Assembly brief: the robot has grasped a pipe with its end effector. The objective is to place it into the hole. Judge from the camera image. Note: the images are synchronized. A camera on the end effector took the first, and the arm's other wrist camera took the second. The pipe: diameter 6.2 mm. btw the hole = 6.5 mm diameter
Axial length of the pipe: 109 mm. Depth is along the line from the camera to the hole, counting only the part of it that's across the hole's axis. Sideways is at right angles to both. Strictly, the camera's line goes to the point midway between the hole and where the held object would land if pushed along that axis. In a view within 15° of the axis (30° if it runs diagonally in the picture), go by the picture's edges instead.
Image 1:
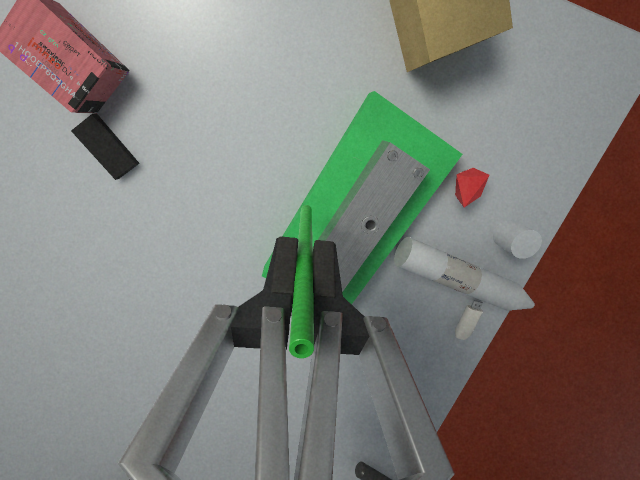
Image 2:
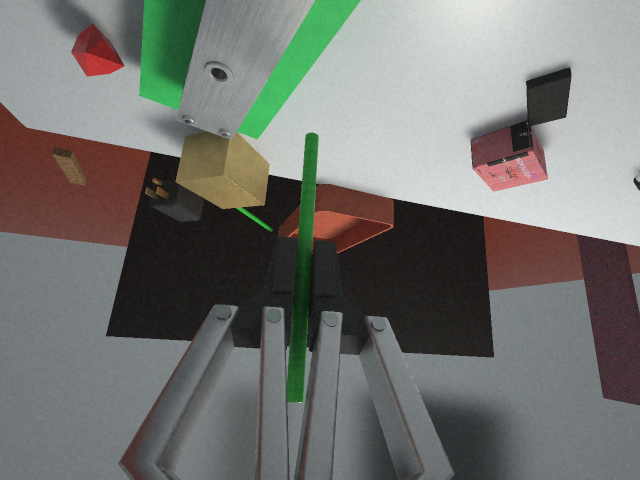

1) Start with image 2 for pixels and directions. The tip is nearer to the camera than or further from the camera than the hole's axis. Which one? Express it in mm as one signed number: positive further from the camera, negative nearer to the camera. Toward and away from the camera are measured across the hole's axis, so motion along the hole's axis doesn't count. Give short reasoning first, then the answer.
Image 2: tip at [312, 136], hole at [218, 75]
Image 1: tip at [306, 210], hole at [370, 225]
Let g be the gap along the axis, d the offset away from image 2's camera, and s the offset to the right in image 2
s ≈ 43.7 mm
In image 2 it looks 11.1 mm out along the axis: 0.77 g + 0.63 d - 0.12 s = 11.1
In image 1 it looks -26.4 mm out along the axis: 0.37 g - 0.62 d - 0.69 s = -26.4
Solving: g = 17.6 mm, d = 4.4 mm
So: +4.4
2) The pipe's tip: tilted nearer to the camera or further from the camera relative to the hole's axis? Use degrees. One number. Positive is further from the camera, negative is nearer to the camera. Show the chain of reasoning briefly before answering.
If it were straight, the pipe would be seen about 56° from end-on
It's seen about 54° from end-on
Its tail end leans 56 - 54 = 2° nearer to the camera, so its tip points further from the camera
So: +2
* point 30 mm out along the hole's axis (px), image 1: [381, 242]
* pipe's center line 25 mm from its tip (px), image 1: [305, 226]
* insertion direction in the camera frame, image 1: [-0.05, -0.36, 0.93]
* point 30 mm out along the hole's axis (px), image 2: [206, 135]
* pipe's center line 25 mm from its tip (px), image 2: [308, 185]
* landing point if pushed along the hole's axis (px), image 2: [314, 104]
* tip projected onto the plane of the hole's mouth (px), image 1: [306, 202]
